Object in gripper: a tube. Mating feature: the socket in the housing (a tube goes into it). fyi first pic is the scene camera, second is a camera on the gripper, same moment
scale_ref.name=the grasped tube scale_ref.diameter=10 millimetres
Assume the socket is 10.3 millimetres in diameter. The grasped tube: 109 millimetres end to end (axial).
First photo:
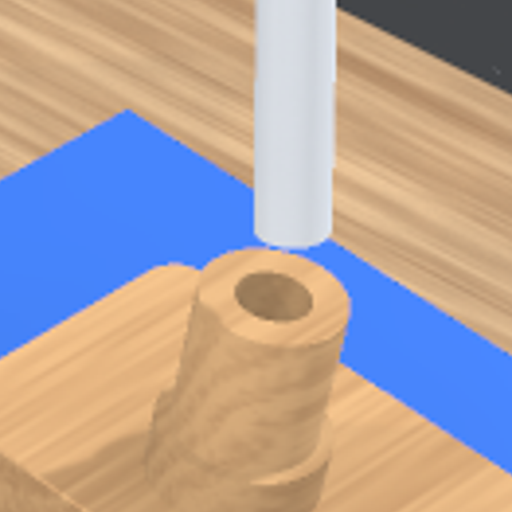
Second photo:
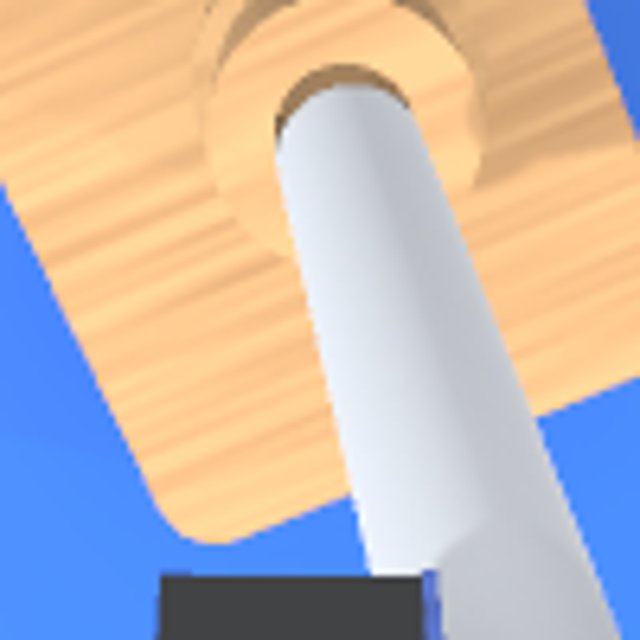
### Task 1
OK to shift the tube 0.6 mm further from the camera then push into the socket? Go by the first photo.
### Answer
No. Swing the tube's back end 10.2° to the right and 5.8° nearer to the camera, pivoting on its tip. Then make that move, and slide it straight in.
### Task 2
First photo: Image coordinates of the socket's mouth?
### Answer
(273, 296)
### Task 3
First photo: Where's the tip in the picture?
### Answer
(292, 228)
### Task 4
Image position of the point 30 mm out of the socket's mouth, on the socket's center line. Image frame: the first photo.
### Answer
(316, 112)
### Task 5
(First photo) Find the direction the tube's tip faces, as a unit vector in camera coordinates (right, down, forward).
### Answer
[0.07, 0.86, 0.51]
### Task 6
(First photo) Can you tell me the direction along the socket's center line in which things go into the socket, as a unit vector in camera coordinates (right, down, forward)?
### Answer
[-0.08, 0.77, 0.63]
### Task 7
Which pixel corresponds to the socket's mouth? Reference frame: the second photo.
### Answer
(344, 135)
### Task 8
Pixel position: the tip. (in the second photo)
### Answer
(350, 156)
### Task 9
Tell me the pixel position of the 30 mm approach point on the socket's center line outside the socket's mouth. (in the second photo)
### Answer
(357, 227)
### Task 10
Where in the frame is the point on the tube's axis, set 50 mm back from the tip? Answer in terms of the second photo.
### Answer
(470, 543)
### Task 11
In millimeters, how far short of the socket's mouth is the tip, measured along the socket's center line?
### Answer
11.9 mm
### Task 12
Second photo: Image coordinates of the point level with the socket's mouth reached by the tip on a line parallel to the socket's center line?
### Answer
(345, 124)
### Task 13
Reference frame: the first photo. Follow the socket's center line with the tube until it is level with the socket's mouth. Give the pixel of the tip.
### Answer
(275, 300)
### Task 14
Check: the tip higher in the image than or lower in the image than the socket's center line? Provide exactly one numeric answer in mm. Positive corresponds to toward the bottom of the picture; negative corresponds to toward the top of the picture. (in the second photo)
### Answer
-0.7
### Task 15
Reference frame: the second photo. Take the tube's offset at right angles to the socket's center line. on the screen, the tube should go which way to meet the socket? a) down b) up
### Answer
a
